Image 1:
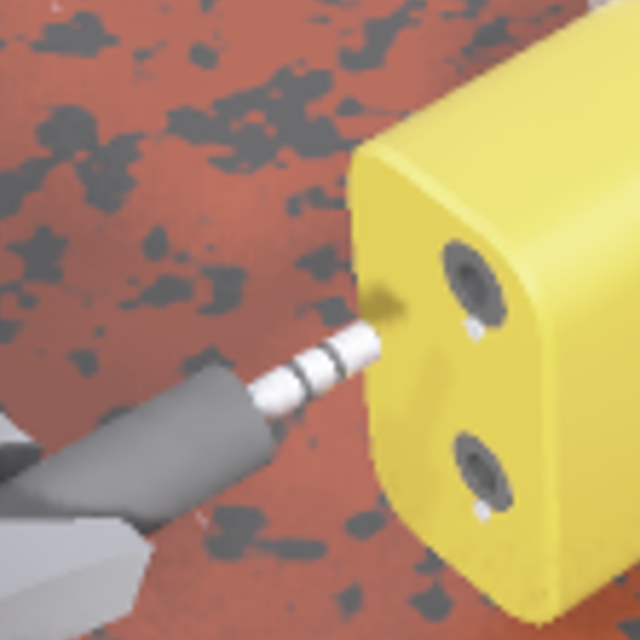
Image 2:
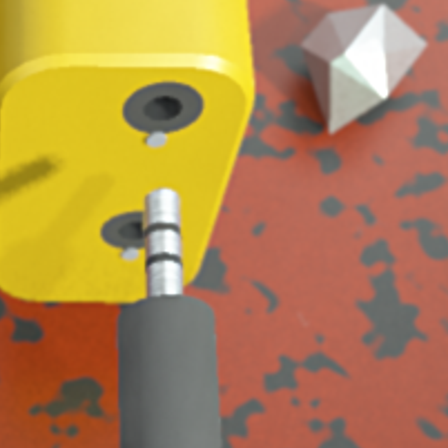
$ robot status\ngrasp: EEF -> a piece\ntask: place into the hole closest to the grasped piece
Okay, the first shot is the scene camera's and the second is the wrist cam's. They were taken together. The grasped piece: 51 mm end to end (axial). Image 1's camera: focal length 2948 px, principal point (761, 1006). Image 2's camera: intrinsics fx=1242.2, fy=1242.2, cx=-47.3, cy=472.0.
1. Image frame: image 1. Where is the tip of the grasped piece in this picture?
(372, 338)
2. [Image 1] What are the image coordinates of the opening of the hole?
(474, 284)
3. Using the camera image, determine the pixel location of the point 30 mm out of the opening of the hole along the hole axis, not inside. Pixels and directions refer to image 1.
(196, 456)
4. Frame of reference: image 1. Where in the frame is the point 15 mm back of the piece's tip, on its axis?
(229, 421)
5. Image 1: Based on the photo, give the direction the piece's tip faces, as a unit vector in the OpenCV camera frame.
[0.73, -0.54, 0.42]
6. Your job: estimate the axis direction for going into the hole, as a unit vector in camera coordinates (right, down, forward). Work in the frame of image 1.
[0.71, -0.56, 0.42]
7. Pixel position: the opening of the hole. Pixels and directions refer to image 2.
(162, 108)
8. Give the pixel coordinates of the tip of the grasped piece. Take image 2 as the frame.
(161, 195)
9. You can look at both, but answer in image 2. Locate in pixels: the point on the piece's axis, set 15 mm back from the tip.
(165, 328)
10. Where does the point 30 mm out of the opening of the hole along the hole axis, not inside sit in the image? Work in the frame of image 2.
(178, 370)
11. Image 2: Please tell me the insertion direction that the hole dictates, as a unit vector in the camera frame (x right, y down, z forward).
[0.01, -0.93, 0.38]
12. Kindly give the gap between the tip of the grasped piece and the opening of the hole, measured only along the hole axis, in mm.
10.7
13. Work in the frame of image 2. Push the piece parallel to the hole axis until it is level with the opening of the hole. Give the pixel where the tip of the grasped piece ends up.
(156, 107)
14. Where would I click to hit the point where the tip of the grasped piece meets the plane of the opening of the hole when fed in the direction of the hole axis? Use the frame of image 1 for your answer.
(468, 279)
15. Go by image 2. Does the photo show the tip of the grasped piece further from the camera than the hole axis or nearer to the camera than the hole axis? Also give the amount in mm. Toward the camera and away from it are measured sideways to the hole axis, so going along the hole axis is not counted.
0.2 mm nearer
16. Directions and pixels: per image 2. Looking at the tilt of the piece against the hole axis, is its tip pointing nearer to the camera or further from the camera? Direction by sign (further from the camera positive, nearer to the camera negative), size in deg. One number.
0.9
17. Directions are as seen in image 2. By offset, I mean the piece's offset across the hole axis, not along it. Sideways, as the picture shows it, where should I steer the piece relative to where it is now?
Further right
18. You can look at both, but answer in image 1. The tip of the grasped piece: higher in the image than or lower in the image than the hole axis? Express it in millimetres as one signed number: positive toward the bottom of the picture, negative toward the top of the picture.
-0.6
